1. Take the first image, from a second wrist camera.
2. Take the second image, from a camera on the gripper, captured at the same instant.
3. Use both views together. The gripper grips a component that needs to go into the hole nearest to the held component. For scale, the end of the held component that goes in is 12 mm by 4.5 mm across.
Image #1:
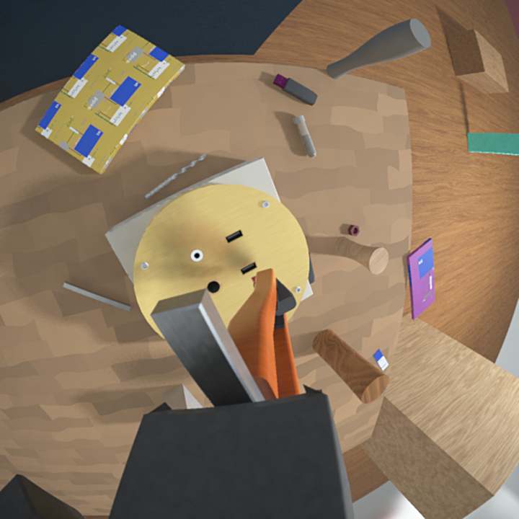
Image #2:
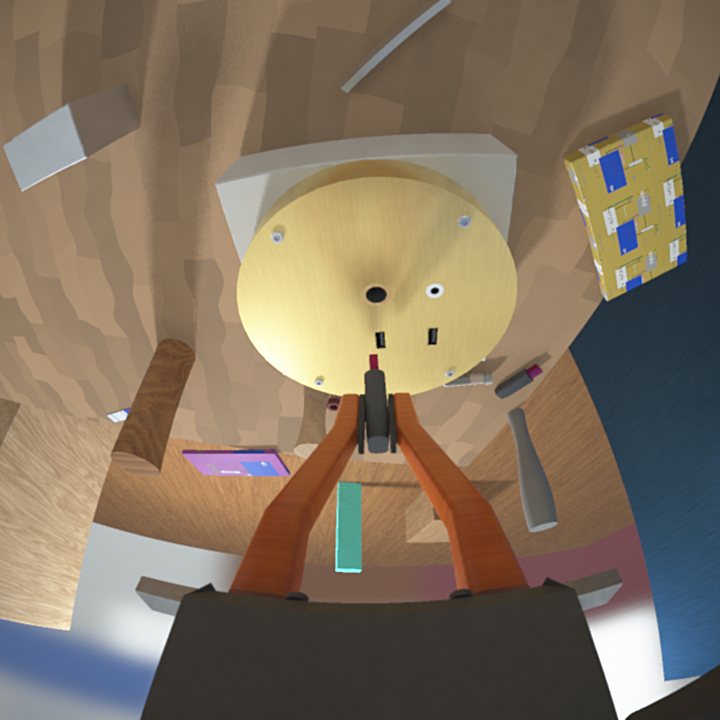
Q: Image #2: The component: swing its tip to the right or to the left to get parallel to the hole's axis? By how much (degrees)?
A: 1 degree right

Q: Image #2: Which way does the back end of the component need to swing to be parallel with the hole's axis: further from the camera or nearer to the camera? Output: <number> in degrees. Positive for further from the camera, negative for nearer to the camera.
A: 3

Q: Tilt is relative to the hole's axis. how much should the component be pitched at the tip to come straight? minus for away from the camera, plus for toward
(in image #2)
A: +3°

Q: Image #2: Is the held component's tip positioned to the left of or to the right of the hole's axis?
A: left

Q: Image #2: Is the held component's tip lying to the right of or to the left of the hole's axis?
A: left

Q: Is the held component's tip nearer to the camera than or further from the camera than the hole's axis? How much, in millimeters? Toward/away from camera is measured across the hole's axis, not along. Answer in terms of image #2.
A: 2.6 mm further
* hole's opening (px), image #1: (248, 268)
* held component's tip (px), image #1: (259, 276)
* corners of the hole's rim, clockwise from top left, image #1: (240, 269), (254, 261), (257, 267), (242, 274)
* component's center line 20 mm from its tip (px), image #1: (268, 287)
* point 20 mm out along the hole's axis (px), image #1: (257, 277)
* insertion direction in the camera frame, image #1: [-0.34, -0.27, 0.90]
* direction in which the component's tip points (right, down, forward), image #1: [-0.30, -0.28, 0.91]
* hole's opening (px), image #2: (380, 340)
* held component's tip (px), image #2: (373, 362)
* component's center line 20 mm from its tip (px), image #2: (375, 392)
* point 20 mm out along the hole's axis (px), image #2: (382, 369)
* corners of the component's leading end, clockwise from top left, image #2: (368, 353), (377, 353), (378, 370), (369, 370)
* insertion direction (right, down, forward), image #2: [0.00, -0.74, 0.67]
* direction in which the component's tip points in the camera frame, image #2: [-0.02, -0.71, 0.70]
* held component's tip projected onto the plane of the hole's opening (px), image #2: (372, 344)
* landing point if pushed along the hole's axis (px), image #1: (253, 271)
